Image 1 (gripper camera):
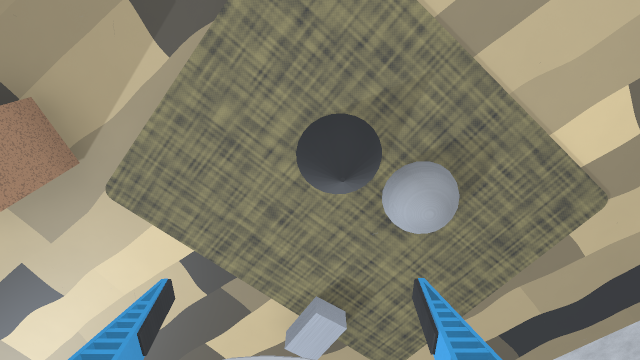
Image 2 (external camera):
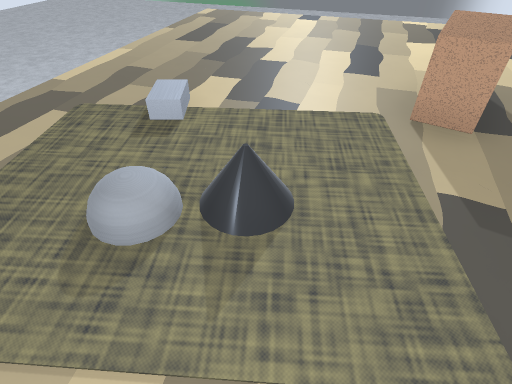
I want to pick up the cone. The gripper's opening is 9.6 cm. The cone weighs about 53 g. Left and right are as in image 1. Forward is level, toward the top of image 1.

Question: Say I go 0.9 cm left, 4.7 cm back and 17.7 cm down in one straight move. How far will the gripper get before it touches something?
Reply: About 16.1 cm
